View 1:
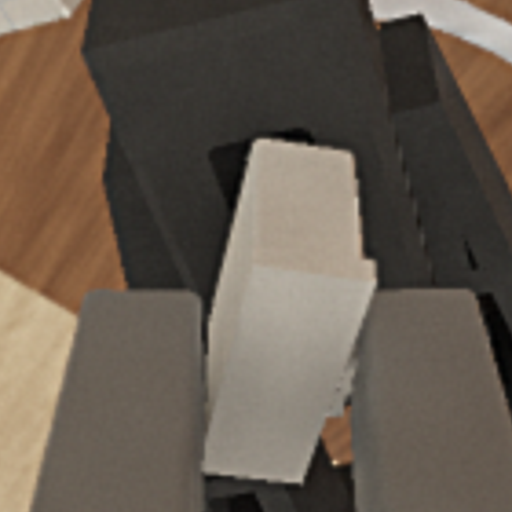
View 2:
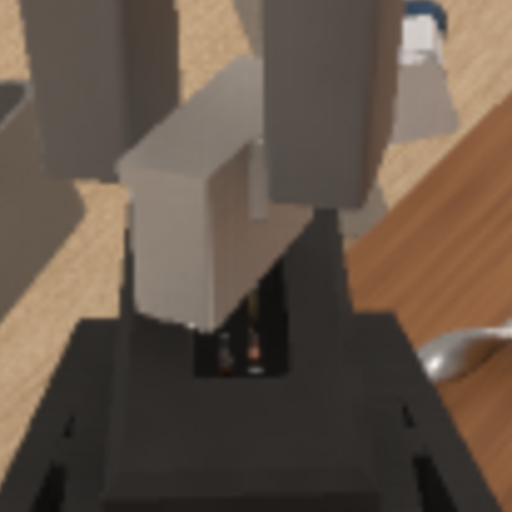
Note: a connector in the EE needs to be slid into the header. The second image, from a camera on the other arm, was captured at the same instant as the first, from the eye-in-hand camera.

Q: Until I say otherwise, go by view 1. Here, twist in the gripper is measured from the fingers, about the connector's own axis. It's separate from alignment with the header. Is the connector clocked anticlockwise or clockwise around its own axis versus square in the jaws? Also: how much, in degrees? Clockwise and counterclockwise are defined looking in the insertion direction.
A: 11.1° clockwise

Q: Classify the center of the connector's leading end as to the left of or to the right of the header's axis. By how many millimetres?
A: 1 mm left

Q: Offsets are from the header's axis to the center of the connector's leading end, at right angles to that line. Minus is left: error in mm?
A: -1 mm

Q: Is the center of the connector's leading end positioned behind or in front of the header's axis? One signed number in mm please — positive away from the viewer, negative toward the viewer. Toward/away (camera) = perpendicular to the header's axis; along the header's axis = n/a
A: -2

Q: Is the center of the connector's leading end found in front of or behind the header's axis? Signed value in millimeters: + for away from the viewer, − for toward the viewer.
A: -2

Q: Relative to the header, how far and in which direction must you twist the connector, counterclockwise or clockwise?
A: Twist it 27.2° counterclockwise.

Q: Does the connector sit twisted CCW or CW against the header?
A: It sits twisted 27.2° CW.
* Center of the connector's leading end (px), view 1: (276, 244)
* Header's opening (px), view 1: (292, 237)
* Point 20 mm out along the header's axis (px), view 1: (299, 432)
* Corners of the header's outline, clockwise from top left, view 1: (204, 149), (308, 125), (371, 314), (278, 333)
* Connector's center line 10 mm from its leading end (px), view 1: (278, 338)
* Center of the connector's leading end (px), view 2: (228, 263)
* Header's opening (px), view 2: (238, 304)
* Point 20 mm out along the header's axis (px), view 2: (232, 93)
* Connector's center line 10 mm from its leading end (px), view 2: (225, 160)
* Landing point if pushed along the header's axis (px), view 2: (229, 291)
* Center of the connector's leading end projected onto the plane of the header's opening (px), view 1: (276, 220)

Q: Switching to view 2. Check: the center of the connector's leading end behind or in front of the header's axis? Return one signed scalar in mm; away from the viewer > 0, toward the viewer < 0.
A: 2

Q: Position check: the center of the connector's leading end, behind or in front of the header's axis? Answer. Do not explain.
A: Behind
